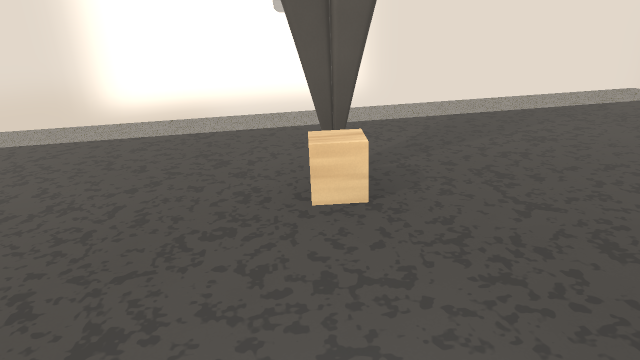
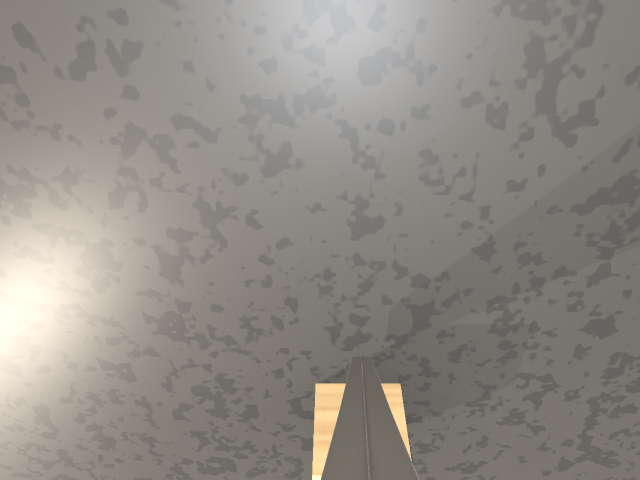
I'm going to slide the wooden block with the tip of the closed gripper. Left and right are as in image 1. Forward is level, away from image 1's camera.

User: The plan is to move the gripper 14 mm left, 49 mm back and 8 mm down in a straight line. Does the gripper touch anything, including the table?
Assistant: Yes.
